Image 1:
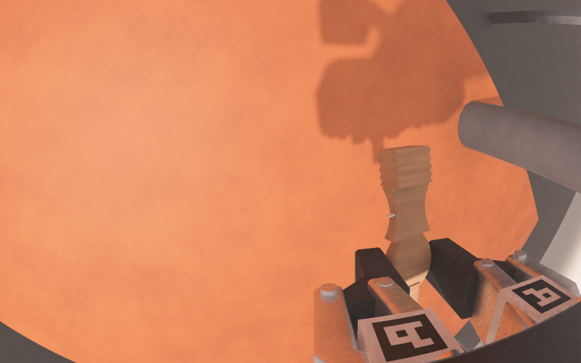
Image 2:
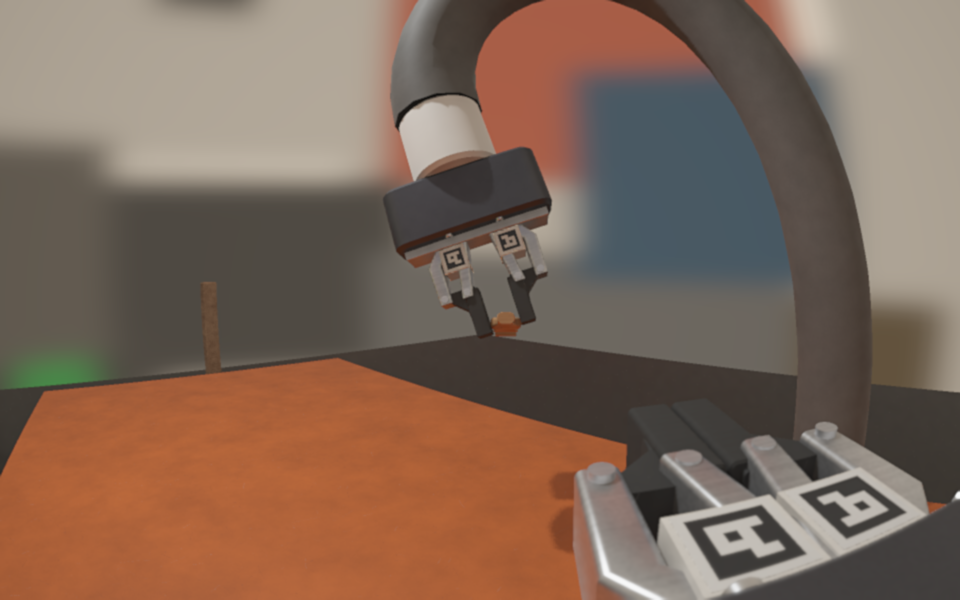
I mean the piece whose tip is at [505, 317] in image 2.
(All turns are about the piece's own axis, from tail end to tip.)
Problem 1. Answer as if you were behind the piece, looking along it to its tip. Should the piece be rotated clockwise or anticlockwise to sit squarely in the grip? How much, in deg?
18° clockwise

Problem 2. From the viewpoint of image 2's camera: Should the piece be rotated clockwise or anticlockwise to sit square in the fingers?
Anticlockwise

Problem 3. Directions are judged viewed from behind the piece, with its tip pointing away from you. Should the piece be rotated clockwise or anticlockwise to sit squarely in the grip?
Clockwise
